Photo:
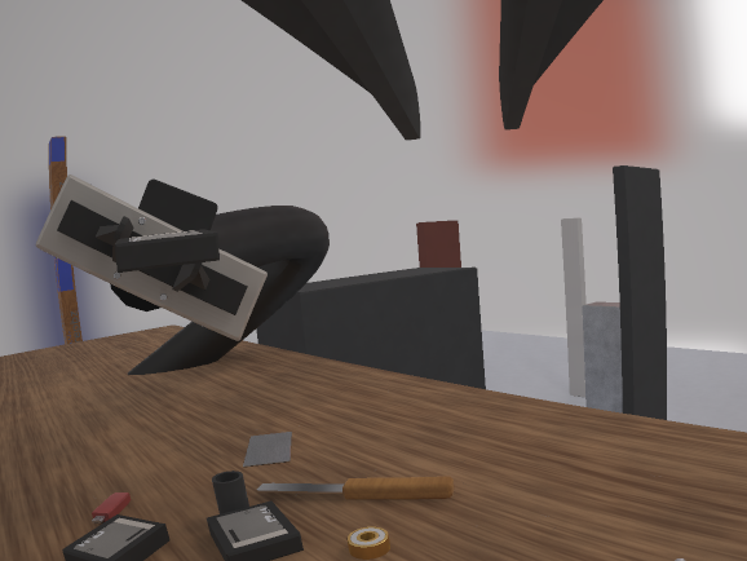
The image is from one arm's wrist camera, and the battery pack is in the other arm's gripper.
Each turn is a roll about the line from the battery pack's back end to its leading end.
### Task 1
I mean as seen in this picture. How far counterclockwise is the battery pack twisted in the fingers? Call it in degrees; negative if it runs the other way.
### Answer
31
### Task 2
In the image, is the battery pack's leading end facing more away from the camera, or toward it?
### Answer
Toward
